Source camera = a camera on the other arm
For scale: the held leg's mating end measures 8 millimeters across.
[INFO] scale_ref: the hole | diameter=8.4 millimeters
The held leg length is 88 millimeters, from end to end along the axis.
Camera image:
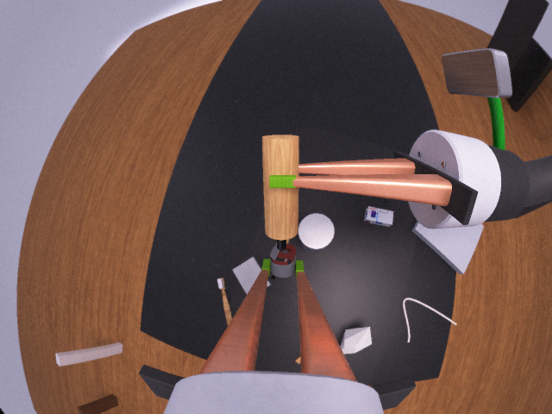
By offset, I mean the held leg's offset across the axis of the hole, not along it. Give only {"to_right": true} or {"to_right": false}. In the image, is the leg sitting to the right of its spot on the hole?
{"to_right": false}
